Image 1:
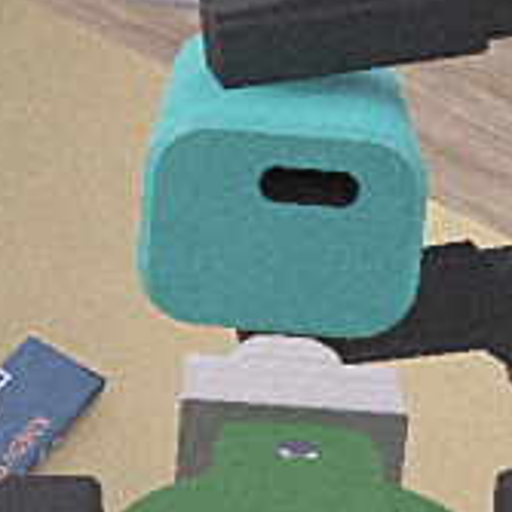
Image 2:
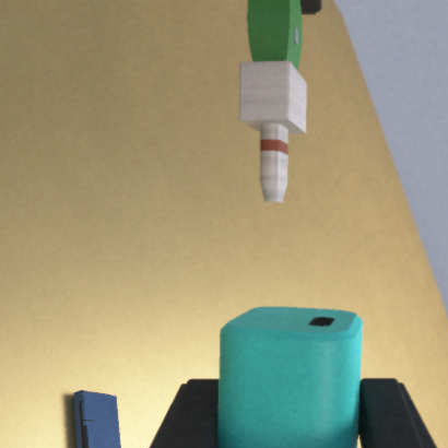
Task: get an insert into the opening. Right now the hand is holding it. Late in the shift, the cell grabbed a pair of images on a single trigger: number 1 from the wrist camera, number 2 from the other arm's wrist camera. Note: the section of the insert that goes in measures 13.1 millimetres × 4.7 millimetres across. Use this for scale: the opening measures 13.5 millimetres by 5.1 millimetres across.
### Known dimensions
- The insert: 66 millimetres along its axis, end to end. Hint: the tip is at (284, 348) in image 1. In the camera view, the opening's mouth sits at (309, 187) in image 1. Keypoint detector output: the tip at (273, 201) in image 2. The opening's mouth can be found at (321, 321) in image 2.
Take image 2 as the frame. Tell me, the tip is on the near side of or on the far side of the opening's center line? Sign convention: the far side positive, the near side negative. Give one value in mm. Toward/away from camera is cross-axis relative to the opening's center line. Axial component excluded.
+4
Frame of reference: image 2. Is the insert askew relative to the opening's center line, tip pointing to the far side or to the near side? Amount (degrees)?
1° to the far side
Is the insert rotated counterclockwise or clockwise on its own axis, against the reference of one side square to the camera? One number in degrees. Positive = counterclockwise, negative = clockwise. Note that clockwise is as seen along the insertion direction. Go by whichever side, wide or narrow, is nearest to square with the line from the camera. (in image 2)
-12
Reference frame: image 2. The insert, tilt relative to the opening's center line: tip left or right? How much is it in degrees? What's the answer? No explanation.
1° right
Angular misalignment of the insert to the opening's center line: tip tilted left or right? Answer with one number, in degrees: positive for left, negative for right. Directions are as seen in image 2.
-1
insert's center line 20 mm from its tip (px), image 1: (288, 418)
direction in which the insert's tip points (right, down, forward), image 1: [0.00, -0.29, 0.96]
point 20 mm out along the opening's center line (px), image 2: (324, 233)
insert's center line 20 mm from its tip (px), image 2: (274, 114)
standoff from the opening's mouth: 27 mm
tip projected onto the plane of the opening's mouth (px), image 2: (270, 316)
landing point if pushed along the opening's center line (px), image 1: (283, 274)
